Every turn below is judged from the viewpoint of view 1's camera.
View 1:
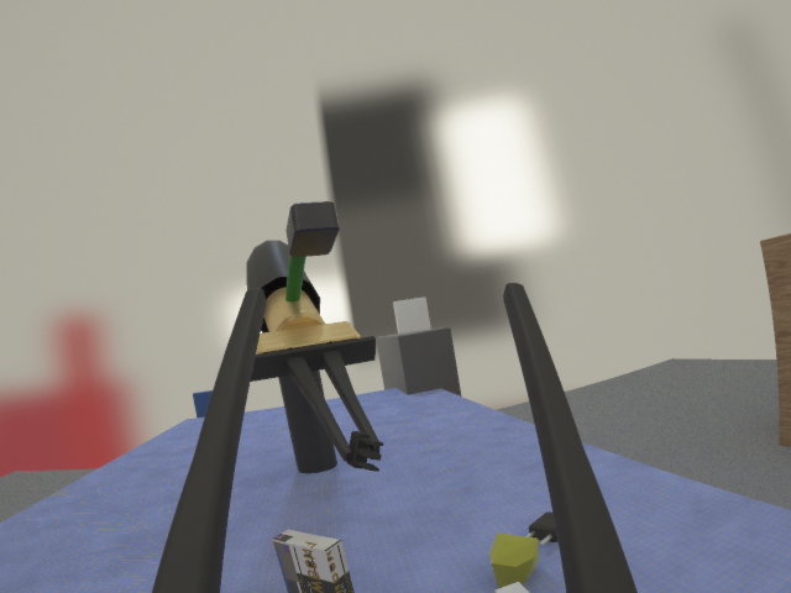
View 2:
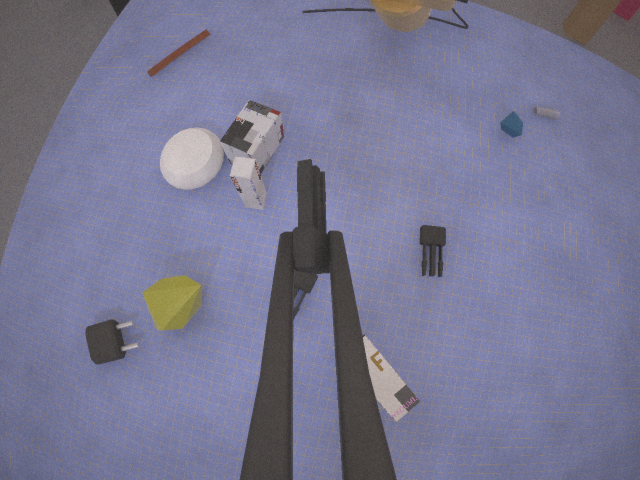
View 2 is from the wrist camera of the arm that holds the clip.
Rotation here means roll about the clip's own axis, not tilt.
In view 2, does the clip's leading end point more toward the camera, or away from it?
away
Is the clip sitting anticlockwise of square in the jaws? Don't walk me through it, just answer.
no
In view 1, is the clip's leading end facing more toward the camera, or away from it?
toward
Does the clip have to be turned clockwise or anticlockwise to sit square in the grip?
anticlockwise
